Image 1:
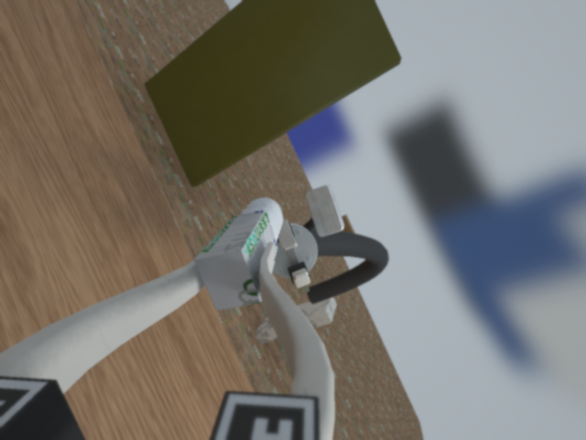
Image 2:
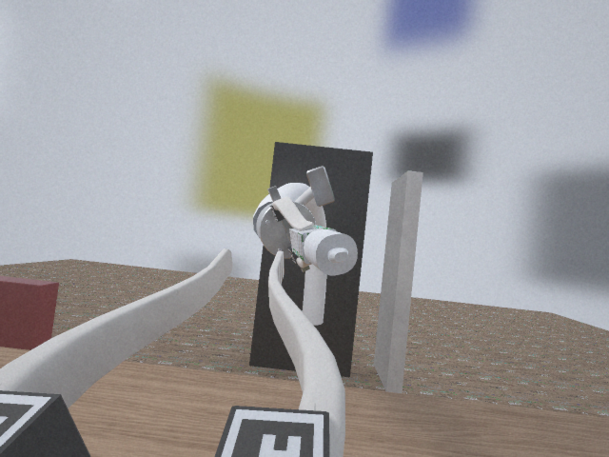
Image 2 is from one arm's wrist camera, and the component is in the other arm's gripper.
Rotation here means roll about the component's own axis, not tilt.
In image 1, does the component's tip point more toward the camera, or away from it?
Away

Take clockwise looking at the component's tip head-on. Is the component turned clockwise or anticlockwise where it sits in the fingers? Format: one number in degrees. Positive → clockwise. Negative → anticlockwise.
15.2
